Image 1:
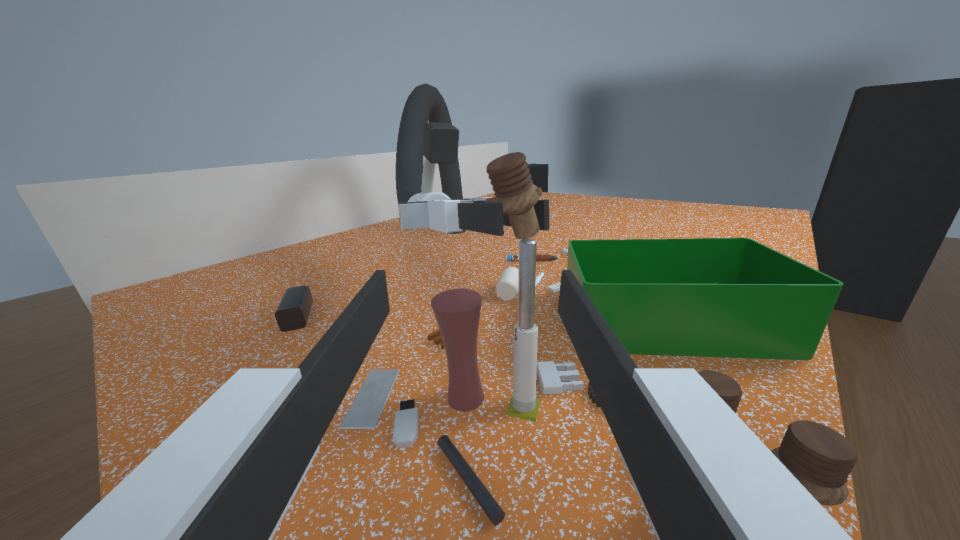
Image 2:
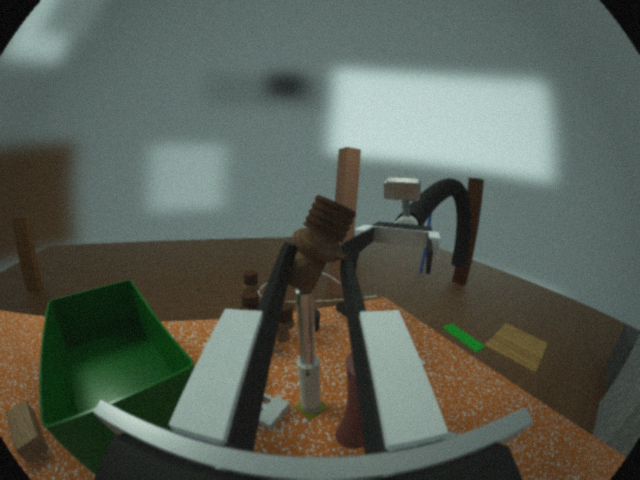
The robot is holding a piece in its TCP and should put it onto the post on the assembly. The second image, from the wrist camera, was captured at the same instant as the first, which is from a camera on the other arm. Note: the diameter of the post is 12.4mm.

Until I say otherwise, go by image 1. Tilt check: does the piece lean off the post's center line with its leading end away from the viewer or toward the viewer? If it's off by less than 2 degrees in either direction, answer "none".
Away

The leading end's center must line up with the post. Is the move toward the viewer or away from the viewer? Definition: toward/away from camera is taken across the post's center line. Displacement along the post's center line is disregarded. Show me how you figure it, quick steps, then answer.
Image 1: leading end at (527, 232), post at (527, 240)
Image 2: leading end at (299, 284), post at (304, 288)
Let g be the gap along the axis, d the offset away from image 1's camera, and s the offset to the right in image 1
s ≈ -0.5 mm
In image 1 it looks 5.9 mm out along the axis: 0.98 g + 0.19 d = 5.9
In image 2 it looks -2.8 mm across the axis (right is positive): -0.62 d - 0.78 s = -2.8
Solving: g = 5.0 mm, d = 5.1 mm
Final answer: Toward

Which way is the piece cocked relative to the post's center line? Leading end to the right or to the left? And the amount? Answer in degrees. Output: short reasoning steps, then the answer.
Leading end at (527, 232)
50 mm back along its center line: (506, 167)
If it were straight, that would be at (528, 159)
The difference has a component of 21.0 px to the left
At about 1.52 px/mm, that's 21.0 / 1.52 = 13.8 mm
Its back end leans asin(13.8 / 50) = 16° that way, so its leading end points to the right
Final answer: 16 degrees right

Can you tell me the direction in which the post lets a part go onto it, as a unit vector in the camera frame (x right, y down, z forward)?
[0.02, 0.96, 0.29]

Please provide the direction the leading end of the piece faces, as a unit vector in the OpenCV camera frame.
[0.34, 0.76, 0.55]

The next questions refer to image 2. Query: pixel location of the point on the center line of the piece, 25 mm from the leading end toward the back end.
(316, 248)

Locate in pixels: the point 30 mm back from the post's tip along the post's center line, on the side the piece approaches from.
(302, 244)

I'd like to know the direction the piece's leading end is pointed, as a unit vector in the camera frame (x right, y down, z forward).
[-0.42, 0.90, 0.16]

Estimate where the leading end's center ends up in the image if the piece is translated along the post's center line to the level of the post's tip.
(299, 291)

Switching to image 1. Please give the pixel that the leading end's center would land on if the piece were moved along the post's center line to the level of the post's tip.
(527, 239)

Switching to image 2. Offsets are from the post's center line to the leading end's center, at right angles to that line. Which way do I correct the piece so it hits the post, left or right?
right

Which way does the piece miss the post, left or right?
left
